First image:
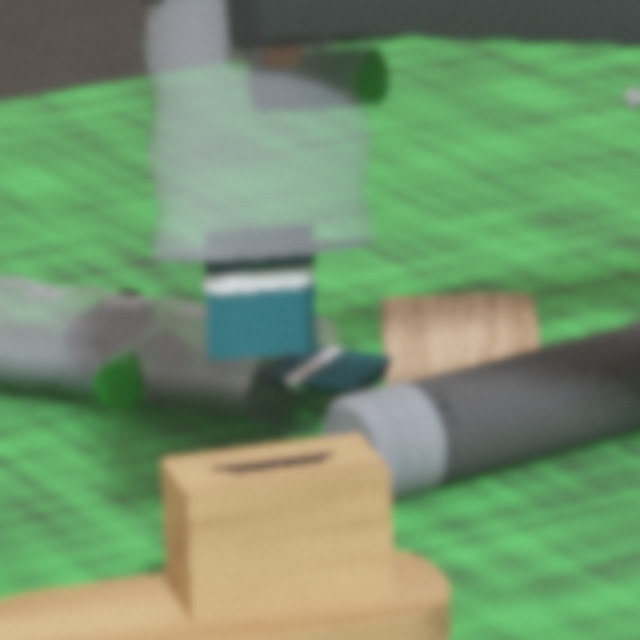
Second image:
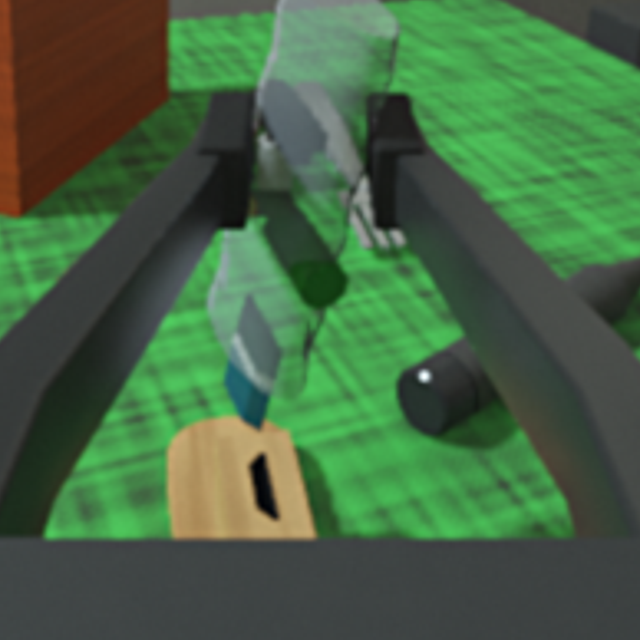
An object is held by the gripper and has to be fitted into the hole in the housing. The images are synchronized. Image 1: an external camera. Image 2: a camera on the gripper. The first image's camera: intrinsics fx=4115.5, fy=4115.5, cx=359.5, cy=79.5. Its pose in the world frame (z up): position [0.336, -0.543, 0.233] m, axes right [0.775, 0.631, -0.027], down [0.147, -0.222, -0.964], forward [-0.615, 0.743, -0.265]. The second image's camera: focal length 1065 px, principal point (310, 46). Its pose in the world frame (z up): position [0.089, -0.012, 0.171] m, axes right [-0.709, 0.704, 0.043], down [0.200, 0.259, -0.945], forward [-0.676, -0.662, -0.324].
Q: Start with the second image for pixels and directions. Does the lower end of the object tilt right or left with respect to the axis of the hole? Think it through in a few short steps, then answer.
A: Lower end at (238, 400)
50 mm back along its center line: (300, 163)
If it were straight, that would be at (245, 153)
The difference has a component of 55.5 px right
At about 5.93 px/mm, that's 55.5 / 5.93 = 9.4 mm
Its tail end leans asin(9.4 / 50) = 11° that way, so its lower end points left
So: Left
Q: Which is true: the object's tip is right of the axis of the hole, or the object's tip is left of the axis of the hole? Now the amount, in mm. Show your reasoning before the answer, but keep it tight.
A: Lower end at (238, 400), hole at (262, 485)
Gap along the axis ≈ 18.1 mm
Pushed straight in, it lands at (236, 480)
Its miss has a component of 25.8 px left
Scale that way ≈ 5.29 px/mm
Offset = 25.8 / 5.29 = 4.9 mm
So: Left, 4.9 mm
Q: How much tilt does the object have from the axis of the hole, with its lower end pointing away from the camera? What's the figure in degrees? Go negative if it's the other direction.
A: 2
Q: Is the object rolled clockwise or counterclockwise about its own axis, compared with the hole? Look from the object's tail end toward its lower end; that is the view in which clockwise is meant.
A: Counterclockwise
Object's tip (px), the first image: (266, 354)
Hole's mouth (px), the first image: (275, 464)
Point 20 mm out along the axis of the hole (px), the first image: (270, 330)
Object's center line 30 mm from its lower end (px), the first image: (261, 140)
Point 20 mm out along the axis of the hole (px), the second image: (265, 396)
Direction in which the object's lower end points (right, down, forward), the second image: [-0.23, 0.91, 0.34]
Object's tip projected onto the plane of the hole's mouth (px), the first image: (270, 476)
